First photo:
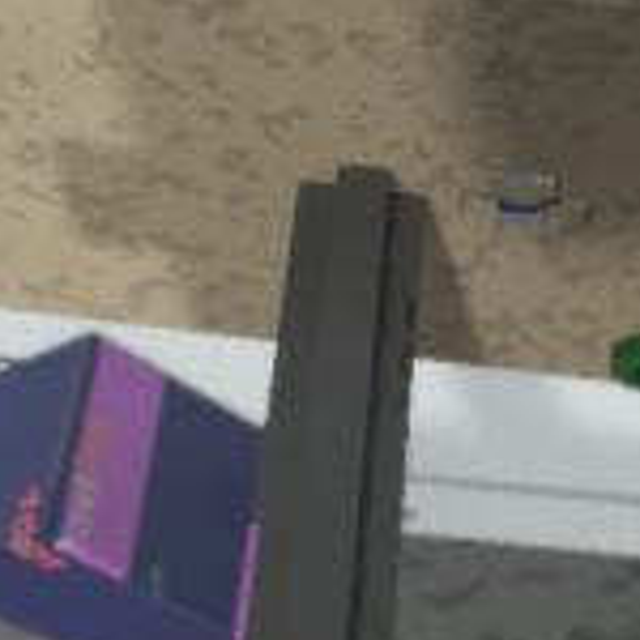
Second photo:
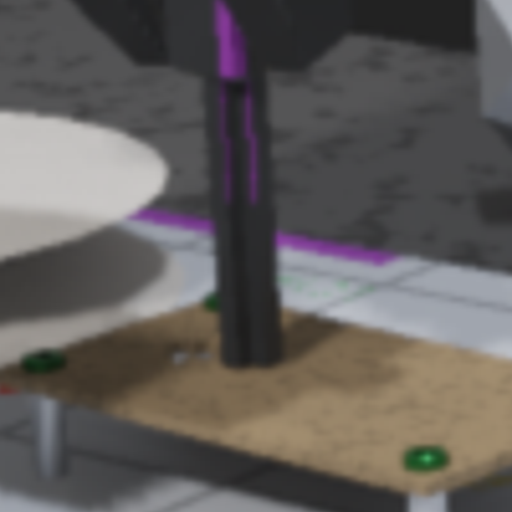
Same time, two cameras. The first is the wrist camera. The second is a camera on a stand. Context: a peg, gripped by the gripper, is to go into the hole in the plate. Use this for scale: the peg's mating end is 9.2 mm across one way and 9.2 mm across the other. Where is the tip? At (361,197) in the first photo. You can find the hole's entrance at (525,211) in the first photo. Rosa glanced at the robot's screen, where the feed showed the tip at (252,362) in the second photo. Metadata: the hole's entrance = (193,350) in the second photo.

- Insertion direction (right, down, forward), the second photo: [0.02, 0.94, 0.34]

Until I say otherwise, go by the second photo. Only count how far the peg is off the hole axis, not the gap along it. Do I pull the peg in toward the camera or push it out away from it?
Push it out away from the camera, 8.3 mm.

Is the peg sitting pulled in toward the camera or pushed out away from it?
Pulled in toward the camera, 8.3 mm.
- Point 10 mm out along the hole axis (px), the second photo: (188,284)
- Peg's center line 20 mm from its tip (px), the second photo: (244,229)
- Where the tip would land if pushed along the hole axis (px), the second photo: (253,363)
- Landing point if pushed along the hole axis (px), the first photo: (361,195)
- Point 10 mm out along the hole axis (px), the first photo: (522,338)
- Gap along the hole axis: 0.2 mm
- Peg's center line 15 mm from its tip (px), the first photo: (341,391)

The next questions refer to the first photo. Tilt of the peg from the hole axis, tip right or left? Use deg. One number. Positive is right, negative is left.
0
